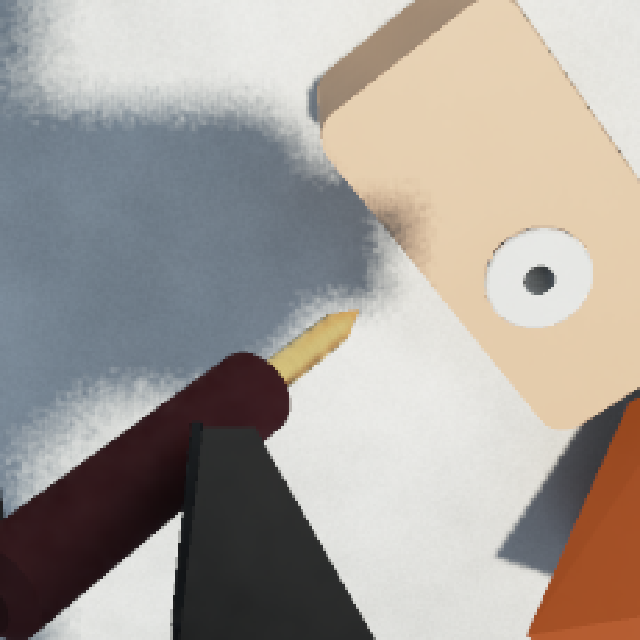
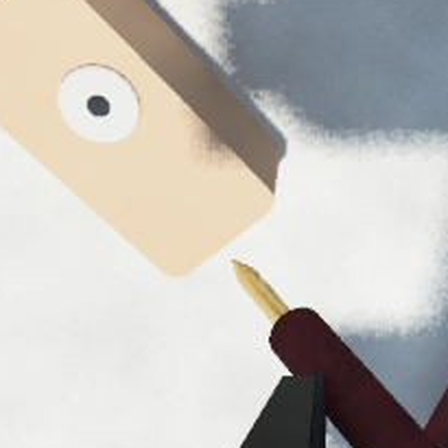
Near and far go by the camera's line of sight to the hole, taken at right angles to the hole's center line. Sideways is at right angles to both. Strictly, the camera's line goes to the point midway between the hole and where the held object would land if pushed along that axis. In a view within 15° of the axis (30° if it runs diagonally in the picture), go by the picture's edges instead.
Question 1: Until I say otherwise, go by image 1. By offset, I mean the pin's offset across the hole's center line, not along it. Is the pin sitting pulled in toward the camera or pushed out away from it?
Pulled in toward the camera, 22 mm.
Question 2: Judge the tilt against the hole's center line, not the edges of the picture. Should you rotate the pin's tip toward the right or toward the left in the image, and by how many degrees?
Toward the left, 28.6°
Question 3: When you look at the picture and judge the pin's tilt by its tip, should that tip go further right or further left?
The tip should go further left.
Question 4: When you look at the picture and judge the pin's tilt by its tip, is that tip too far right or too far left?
The tip is too far right.
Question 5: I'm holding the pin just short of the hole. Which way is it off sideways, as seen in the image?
Left.
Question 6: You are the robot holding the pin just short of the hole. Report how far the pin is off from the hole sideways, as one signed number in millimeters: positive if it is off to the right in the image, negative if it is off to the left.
-26 mm
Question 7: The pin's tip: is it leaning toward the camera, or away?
away
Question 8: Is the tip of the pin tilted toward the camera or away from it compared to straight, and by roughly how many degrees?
Away from the camera, 10.5°
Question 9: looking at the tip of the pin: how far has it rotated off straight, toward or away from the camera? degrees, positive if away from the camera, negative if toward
+10.5°
